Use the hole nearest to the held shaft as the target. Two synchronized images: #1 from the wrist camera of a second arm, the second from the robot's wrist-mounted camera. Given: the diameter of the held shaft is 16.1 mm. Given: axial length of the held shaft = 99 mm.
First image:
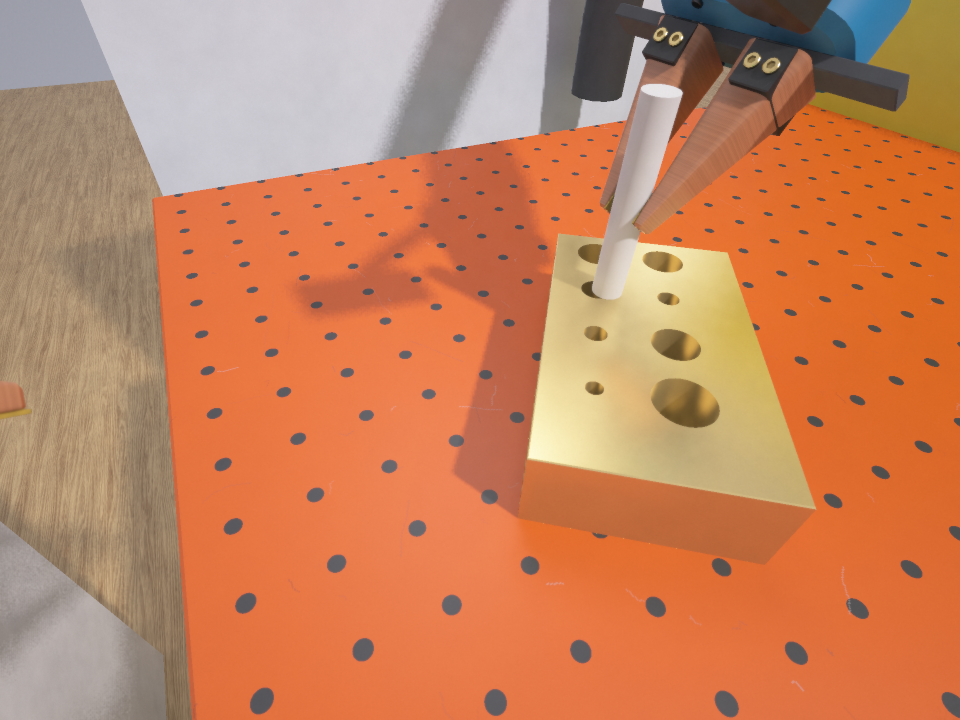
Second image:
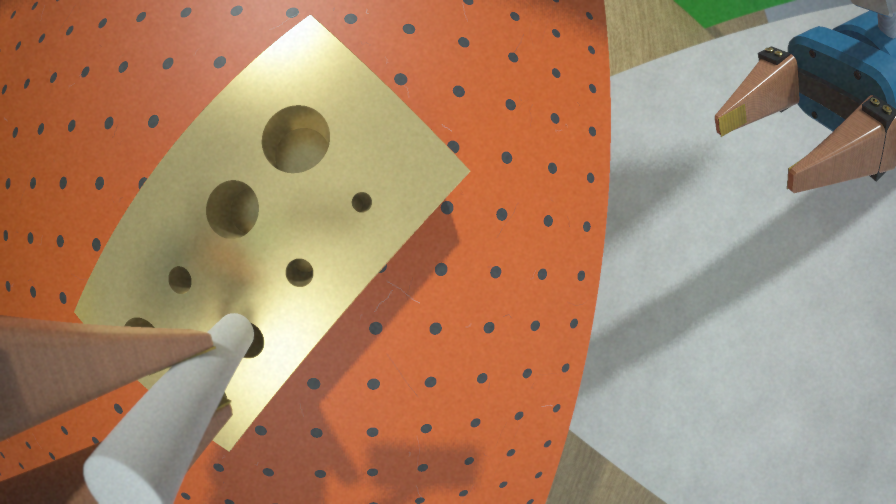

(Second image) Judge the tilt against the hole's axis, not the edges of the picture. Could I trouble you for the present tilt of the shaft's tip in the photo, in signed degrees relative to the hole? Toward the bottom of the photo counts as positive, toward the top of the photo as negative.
+3°
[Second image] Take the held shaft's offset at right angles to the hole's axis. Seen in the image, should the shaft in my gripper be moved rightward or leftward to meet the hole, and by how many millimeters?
Rightward, 4 mm
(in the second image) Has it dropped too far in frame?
No
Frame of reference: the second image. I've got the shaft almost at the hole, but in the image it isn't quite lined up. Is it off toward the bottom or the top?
top
